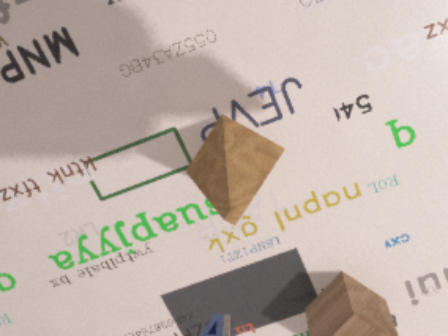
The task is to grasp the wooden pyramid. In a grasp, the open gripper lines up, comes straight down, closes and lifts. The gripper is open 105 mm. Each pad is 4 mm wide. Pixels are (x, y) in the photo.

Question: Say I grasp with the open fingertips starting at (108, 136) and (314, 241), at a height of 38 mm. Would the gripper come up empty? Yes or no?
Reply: No
